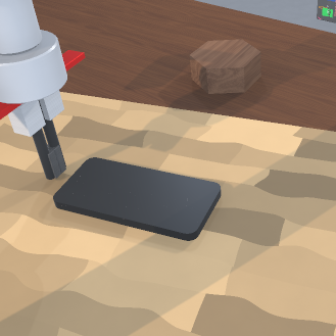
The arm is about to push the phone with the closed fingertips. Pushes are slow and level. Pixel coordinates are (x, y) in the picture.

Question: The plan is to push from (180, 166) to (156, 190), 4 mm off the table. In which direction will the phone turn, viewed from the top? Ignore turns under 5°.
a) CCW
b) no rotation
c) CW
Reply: c
